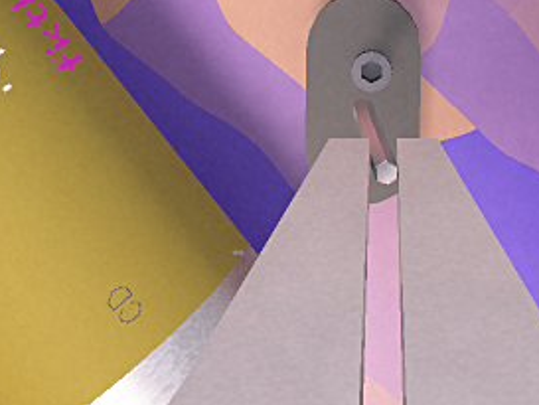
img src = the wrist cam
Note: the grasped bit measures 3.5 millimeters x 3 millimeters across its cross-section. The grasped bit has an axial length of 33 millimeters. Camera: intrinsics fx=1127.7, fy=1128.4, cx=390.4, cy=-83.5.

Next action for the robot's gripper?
Tilt the grasped bit's tail end 7° left and 5° toward the top of the picture, pivoting on its tip. Move the grasped bit 1.3 mm right and 3.6 mm toward the top of the picture. Then push it straight in.
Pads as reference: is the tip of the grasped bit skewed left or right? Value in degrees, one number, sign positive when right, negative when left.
-7
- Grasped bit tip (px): (362, 107)
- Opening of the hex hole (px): (371, 71)
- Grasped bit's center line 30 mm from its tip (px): (384, 166)
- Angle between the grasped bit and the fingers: 8°
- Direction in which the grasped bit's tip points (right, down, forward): [-0.12, -0.10, 0.99]
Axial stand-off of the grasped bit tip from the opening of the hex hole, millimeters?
Can't tell exactly when looking along the axis: probably 0 to 20 mm. A side view would help.
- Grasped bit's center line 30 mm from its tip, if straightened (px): (357, 146)
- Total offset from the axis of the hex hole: 3.8 mm
